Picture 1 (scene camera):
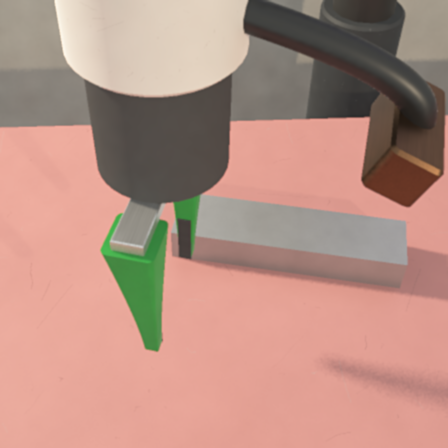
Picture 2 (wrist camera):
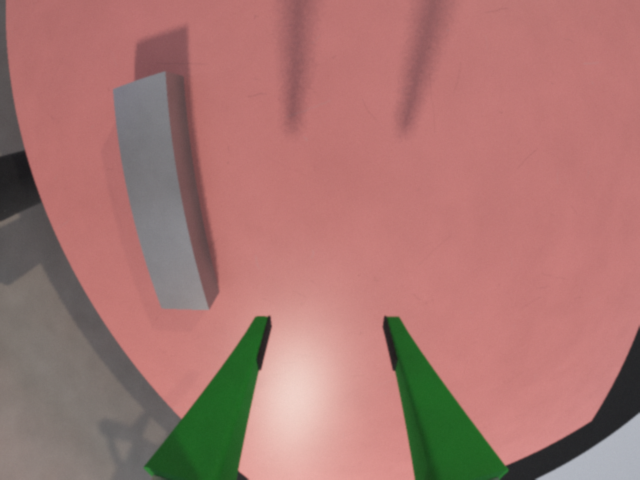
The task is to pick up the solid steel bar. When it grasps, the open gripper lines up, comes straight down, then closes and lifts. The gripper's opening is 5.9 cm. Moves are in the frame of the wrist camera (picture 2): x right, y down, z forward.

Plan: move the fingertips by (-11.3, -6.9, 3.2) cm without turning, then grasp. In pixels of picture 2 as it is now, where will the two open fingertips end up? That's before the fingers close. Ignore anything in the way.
(129, 203) and (198, 199)

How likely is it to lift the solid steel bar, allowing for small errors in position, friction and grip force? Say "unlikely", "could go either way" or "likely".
likely
